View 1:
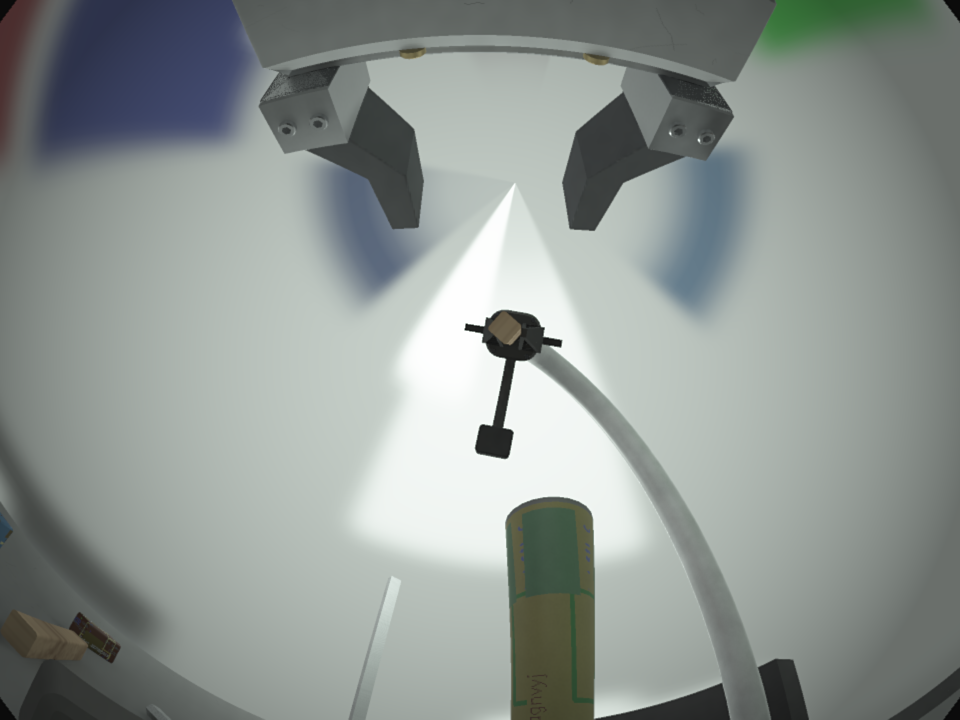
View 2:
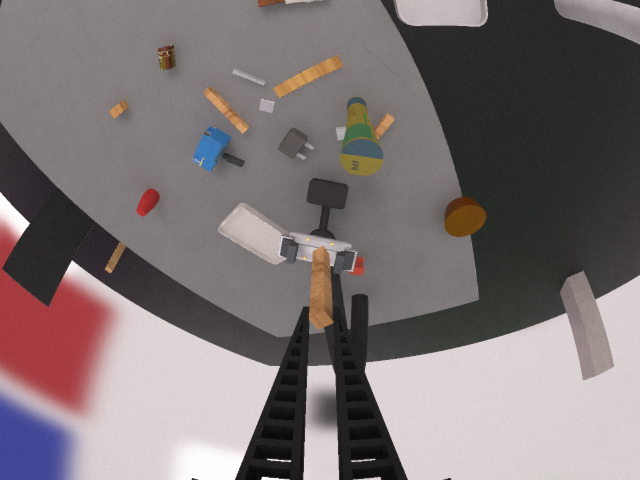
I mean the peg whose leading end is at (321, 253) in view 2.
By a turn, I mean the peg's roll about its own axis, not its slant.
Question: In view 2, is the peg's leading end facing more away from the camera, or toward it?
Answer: away

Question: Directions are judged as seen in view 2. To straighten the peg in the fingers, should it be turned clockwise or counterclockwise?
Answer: clockwise
